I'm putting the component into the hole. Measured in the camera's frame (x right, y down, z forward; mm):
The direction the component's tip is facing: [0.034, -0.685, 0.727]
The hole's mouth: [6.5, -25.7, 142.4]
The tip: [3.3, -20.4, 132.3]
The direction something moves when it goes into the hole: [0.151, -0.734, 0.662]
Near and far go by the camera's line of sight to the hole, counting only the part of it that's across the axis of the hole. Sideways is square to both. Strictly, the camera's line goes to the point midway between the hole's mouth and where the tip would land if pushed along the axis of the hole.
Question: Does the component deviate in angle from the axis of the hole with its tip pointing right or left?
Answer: Left

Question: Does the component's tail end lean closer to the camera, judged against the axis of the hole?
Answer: Yes

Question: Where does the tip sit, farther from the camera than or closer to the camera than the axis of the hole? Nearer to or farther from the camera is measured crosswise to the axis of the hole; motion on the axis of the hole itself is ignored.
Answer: Closer

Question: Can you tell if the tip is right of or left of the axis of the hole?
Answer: Left
